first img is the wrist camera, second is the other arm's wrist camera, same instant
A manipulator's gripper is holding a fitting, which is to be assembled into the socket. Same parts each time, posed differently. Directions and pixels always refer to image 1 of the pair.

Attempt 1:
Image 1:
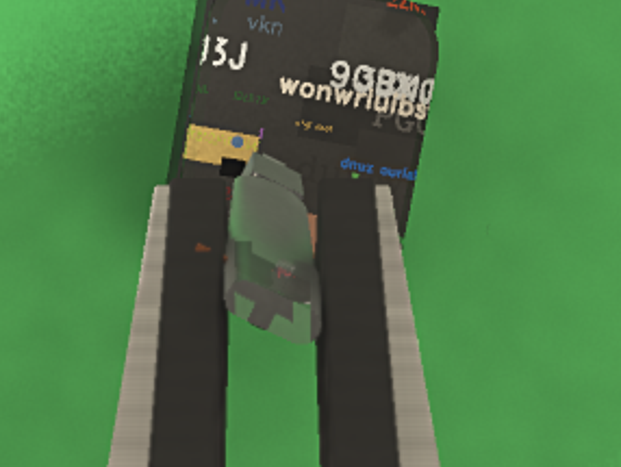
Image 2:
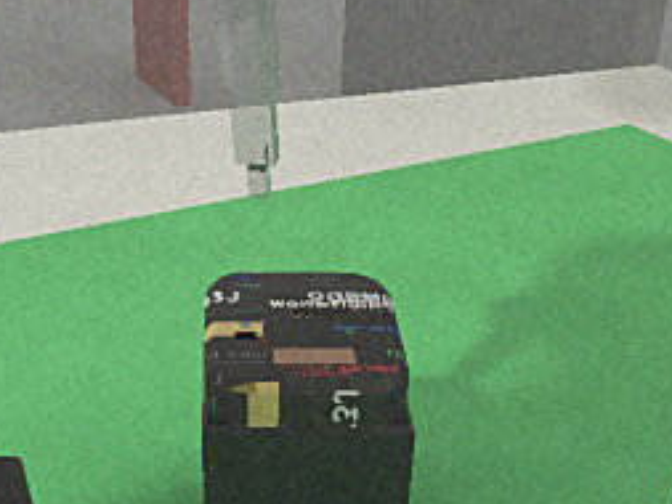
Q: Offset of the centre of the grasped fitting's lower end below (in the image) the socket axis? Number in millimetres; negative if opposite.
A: -1.4
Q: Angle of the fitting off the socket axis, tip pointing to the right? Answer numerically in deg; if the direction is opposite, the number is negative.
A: 6
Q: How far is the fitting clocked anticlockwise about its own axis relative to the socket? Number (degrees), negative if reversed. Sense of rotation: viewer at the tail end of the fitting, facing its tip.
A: -16
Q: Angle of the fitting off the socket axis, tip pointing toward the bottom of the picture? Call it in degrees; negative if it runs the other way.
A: -8

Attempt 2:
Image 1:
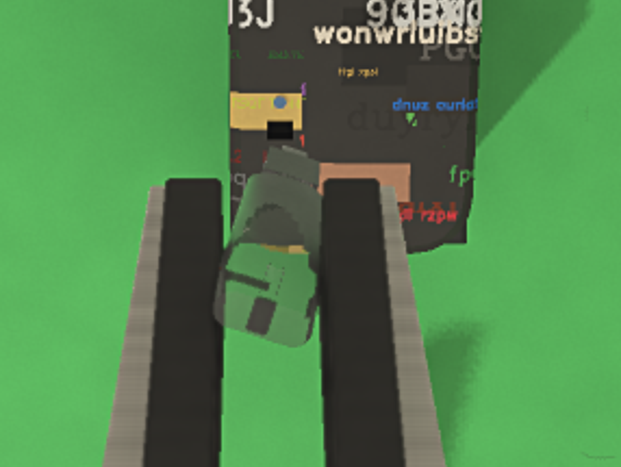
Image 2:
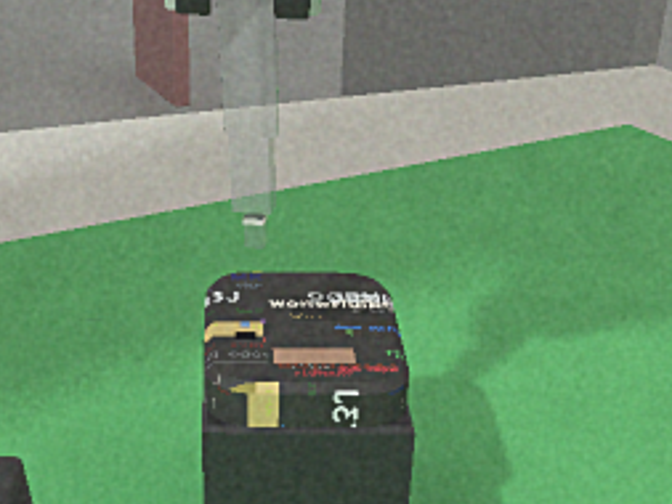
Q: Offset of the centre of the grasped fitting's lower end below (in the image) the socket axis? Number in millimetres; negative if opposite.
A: 0.8
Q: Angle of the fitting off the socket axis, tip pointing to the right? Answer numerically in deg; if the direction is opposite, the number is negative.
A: 3
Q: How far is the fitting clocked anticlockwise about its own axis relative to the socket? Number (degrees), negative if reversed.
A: -18
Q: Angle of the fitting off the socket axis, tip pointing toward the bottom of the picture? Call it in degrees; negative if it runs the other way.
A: -1

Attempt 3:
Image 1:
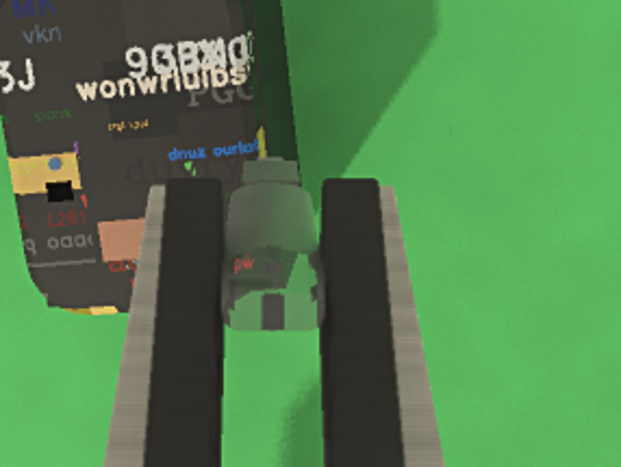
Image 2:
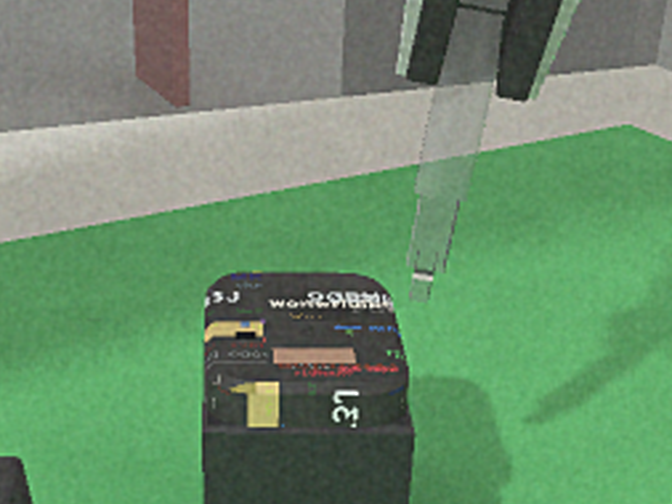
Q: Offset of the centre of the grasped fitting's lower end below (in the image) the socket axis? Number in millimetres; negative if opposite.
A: -6.1
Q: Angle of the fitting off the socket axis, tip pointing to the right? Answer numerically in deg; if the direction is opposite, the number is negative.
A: -7
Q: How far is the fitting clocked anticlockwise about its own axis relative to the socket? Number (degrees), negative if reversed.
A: -7
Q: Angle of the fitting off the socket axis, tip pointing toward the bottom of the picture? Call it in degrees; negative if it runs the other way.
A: 0

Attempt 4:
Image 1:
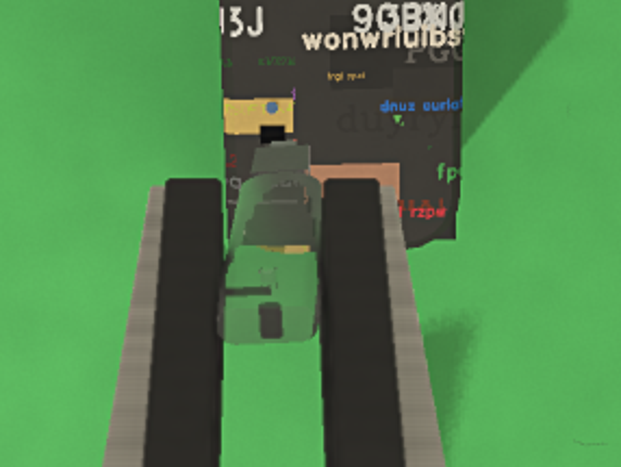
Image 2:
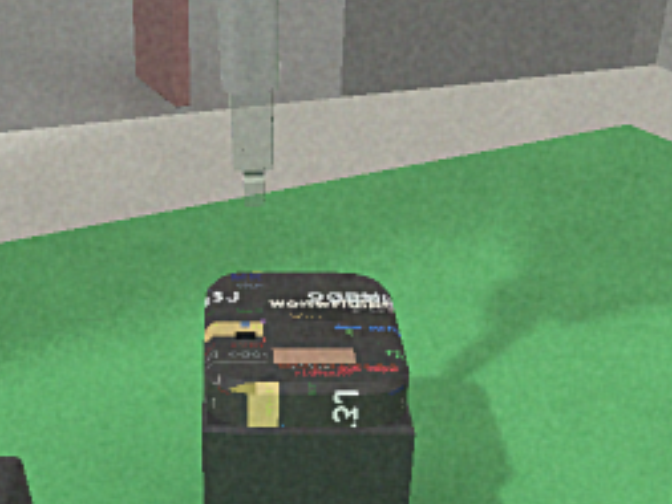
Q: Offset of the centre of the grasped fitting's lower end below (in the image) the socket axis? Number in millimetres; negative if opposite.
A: -2.1
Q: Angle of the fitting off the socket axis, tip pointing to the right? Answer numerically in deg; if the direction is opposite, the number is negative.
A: 2
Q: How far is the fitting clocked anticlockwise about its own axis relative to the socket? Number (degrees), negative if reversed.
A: 2
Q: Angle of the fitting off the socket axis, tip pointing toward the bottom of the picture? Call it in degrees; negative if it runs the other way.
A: -3

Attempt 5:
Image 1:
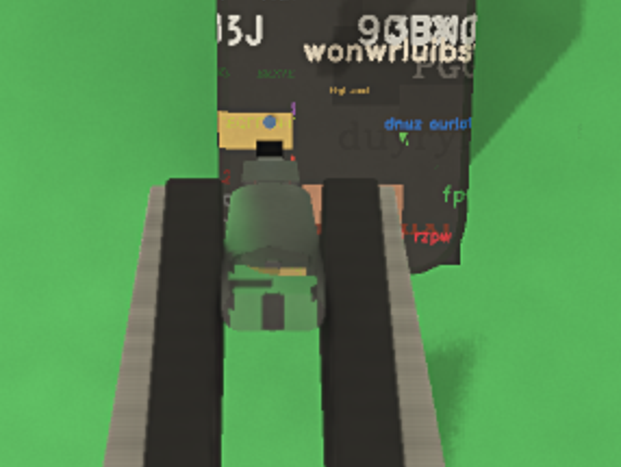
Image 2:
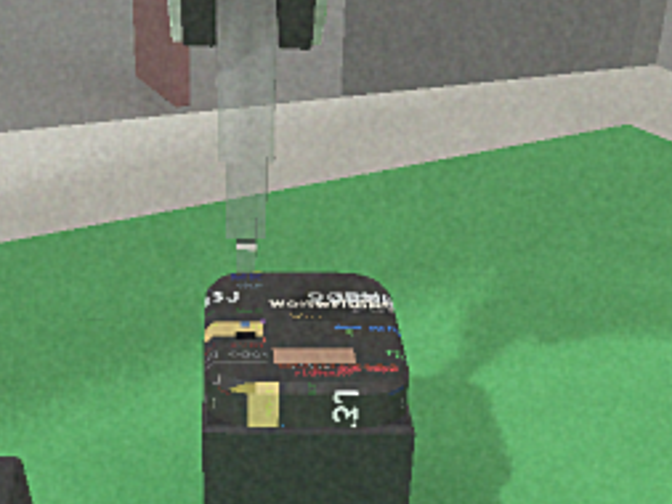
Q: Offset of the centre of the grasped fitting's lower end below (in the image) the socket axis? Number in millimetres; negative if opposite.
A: 0.0
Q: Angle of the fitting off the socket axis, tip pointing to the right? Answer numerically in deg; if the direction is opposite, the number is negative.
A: 0
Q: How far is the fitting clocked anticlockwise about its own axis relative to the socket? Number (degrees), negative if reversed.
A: 0
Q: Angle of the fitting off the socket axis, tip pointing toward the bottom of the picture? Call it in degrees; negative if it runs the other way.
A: 0
